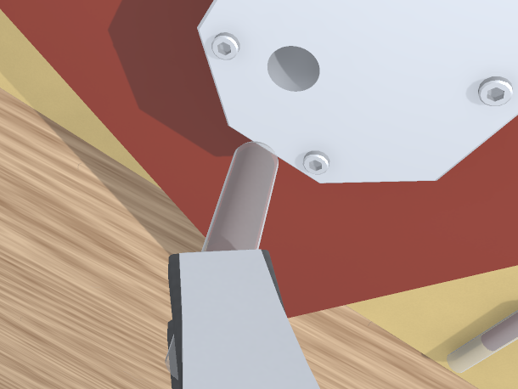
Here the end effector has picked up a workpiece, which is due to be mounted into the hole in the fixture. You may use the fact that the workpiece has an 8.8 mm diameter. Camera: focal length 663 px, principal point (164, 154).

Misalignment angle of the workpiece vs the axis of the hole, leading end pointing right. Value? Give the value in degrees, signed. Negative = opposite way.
-3

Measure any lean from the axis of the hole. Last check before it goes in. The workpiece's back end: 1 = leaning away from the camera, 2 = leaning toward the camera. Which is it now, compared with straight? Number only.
2

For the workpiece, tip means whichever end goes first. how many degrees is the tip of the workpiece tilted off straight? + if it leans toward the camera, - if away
-4°

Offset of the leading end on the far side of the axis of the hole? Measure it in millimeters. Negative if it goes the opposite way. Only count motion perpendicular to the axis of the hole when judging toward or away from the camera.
-1.6

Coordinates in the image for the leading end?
(256, 158)

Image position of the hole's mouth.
(293, 69)

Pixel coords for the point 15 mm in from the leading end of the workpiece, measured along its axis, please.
(242, 207)

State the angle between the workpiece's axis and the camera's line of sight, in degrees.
37

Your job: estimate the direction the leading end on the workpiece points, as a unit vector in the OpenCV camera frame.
[0.27, -0.58, 0.77]

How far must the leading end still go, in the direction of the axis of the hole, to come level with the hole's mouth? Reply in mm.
36.0 mm

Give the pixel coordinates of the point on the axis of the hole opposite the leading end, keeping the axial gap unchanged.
(255, 164)

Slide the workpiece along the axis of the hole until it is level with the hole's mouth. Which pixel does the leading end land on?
(293, 63)
